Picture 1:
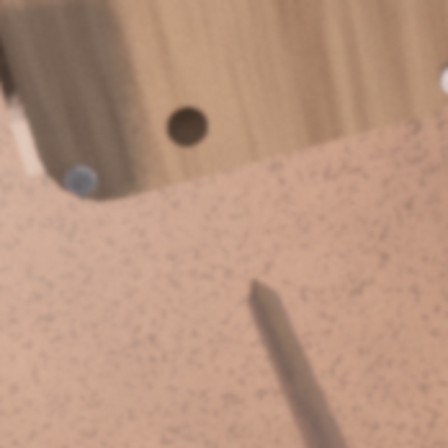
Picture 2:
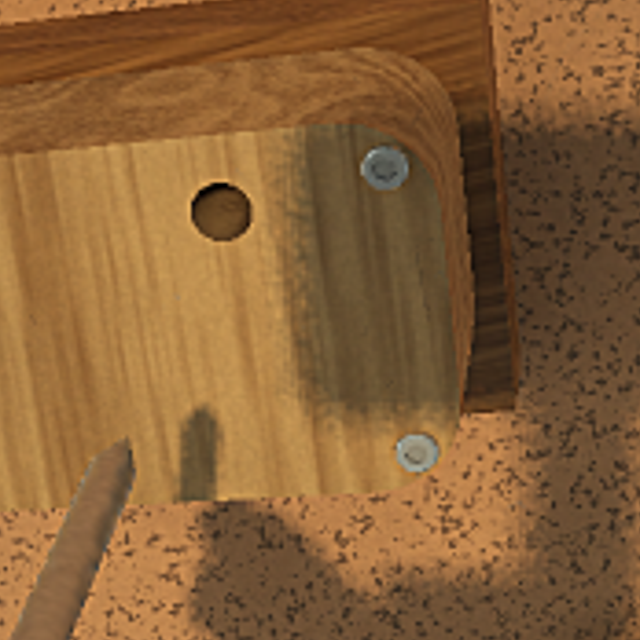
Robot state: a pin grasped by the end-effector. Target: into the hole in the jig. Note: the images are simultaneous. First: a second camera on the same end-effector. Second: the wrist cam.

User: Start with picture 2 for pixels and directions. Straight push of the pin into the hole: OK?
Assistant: Yes. It's lined up and straight, so push it straight in.
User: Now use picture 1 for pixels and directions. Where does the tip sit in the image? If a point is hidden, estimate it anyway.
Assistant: (254, 280)
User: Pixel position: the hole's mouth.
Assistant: (187, 127)
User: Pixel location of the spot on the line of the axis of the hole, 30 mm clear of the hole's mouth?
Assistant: (218, 199)
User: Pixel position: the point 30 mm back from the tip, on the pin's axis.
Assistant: (302, 393)
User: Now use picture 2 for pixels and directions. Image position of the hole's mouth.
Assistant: (221, 212)
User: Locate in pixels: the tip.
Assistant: (125, 440)
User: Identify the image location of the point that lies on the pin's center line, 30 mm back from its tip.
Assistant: (56, 601)
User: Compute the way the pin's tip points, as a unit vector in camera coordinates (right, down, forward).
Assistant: [0.24, -0.46, 0.85]
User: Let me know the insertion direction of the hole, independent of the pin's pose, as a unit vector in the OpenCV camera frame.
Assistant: [0.24, -0.46, 0.85]
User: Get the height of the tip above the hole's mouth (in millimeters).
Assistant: 58.5 mm
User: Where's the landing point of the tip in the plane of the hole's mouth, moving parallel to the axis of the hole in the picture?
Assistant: (222, 218)
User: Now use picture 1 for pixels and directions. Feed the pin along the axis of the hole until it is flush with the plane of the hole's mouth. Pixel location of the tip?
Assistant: (186, 122)
